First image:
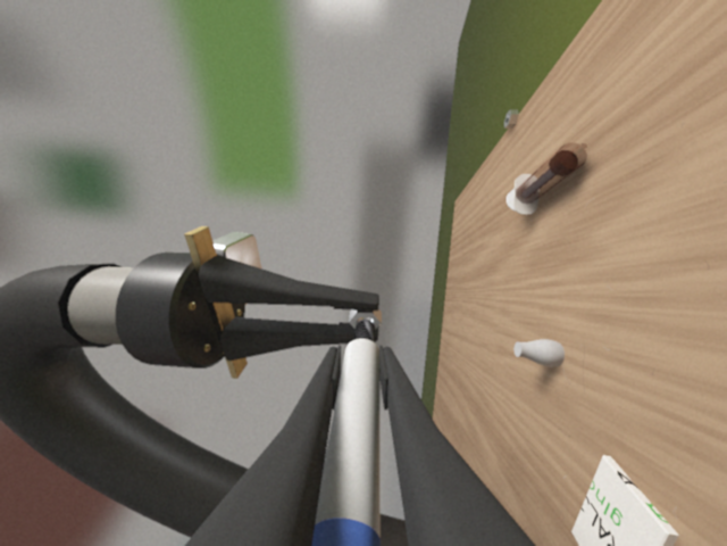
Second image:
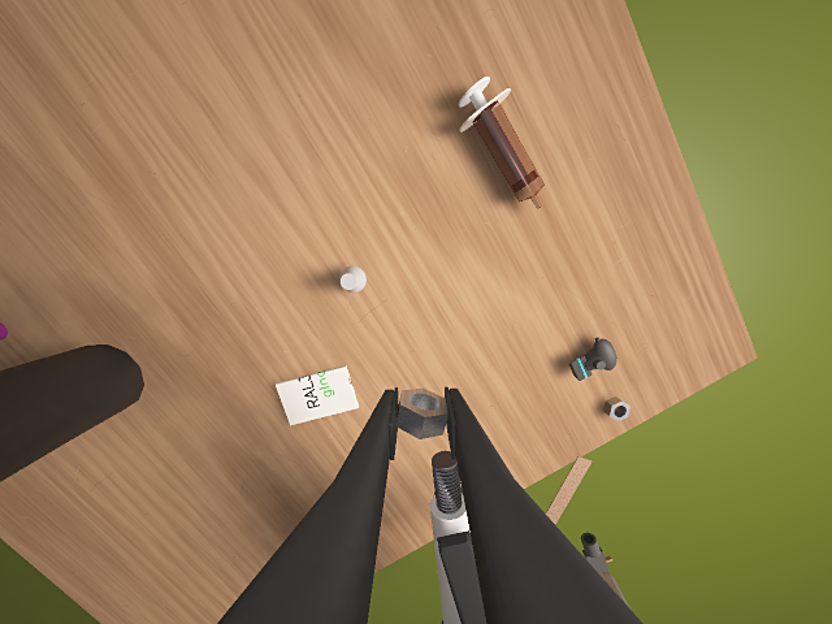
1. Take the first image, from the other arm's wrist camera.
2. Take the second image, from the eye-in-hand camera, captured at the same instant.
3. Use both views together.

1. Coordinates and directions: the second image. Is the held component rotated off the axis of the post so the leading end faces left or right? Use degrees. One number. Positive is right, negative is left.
-18
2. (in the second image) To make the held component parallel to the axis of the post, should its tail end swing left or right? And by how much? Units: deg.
left, 18°
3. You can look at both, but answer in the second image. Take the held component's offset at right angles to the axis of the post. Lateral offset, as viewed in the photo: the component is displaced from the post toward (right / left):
Left
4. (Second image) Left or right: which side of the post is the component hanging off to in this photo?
left
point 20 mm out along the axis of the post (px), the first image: x=366, y=311
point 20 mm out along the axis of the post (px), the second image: x=440, y=418
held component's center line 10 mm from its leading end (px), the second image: x=424, y=401
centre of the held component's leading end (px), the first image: x=365, y=323
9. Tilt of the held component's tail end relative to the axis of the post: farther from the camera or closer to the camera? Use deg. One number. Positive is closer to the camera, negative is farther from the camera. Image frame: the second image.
1
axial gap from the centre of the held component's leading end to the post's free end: 19.8 mm
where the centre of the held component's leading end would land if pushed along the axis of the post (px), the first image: x=363, y=340
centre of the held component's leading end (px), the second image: x=419, y=422
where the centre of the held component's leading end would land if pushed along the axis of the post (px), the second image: x=424, y=462
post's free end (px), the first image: x=365, y=327
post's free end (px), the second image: x=444, y=459
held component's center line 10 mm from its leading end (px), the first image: x=365, y=312
